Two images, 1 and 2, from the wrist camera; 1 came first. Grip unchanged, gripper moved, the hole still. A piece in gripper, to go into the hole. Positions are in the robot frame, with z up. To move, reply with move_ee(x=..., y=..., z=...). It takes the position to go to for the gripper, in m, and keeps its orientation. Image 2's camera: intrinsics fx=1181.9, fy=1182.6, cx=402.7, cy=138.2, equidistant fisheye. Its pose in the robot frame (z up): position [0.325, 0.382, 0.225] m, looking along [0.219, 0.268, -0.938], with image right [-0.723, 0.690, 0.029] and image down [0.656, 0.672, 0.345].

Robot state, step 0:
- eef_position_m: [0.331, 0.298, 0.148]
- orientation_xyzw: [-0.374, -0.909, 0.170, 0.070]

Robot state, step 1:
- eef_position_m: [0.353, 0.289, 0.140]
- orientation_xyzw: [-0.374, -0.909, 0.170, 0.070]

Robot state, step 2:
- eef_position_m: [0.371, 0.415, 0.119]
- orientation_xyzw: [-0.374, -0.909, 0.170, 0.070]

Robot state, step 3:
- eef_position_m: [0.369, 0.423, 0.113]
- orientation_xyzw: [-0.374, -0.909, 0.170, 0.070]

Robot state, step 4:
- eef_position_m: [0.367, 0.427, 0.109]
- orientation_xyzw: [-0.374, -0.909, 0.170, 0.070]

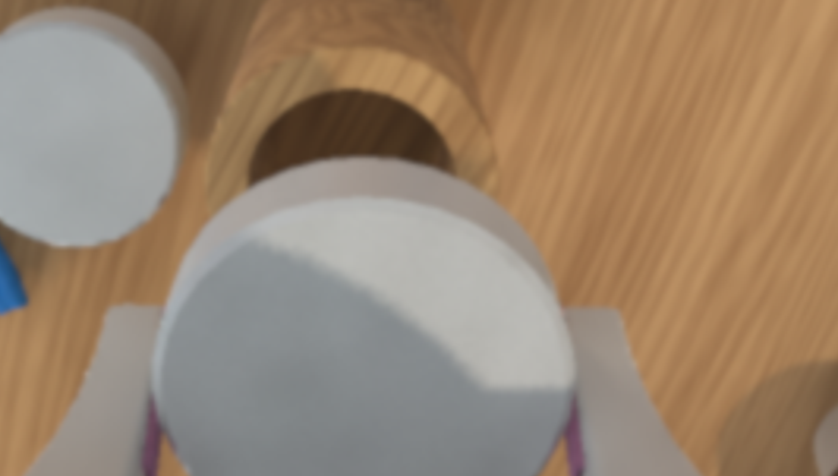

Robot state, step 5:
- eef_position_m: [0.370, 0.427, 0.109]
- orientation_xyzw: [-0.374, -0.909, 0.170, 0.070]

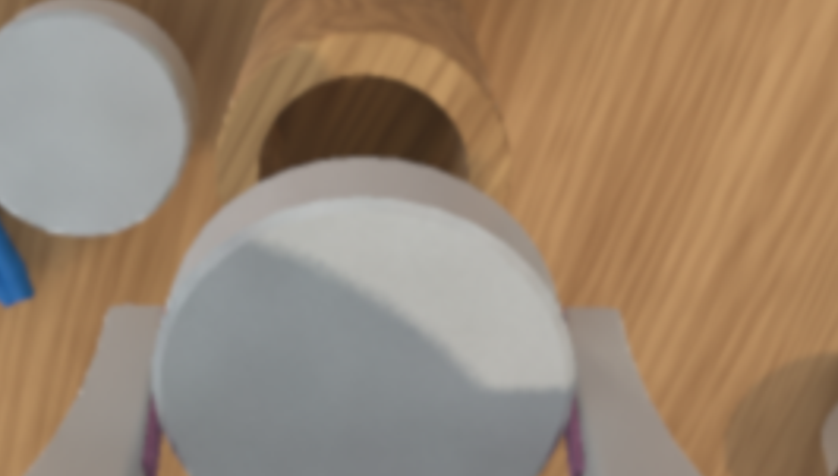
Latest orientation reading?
[-0.374, -0.909, 0.170, 0.070]
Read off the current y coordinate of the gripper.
0.427
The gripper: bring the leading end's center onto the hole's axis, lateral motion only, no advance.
move_ee(x=0.370, y=0.427, z=0.109)
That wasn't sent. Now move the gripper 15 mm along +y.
move_ee(x=0.370, y=0.442, z=0.109)
